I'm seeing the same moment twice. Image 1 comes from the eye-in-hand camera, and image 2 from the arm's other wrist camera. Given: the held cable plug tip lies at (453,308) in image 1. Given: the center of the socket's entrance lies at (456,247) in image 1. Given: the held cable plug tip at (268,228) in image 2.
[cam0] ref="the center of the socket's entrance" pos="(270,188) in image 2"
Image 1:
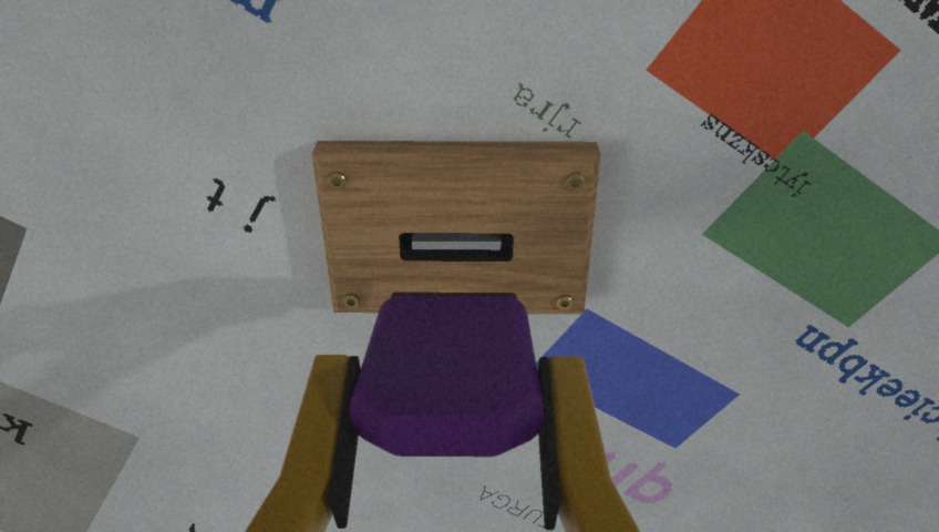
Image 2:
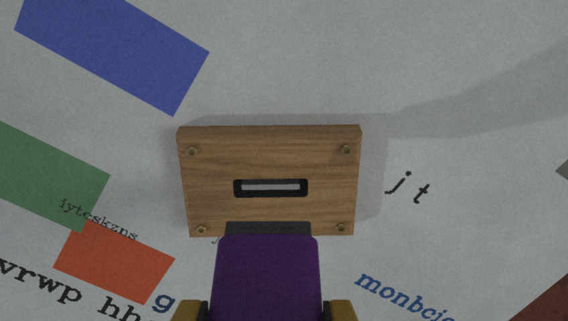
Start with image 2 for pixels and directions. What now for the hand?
Tilt the held cable plug's tail end 14° closer to the camera, pivoting on its tip. Then push it straight in.
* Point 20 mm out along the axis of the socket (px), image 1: (453,297)
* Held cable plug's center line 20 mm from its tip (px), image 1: (451,350)
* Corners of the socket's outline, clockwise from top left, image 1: (398,232), (513,233), (512,261), (400,261)
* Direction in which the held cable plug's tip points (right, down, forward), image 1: [0.01, -0.34, 0.94]
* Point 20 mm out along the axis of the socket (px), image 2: (269,221)
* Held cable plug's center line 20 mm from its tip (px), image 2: (266,284)
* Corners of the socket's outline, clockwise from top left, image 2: (232,179), (308,178), (307,197), (233,197)
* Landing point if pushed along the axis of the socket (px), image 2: (269,188)
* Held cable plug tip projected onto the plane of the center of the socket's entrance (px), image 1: (457,247)
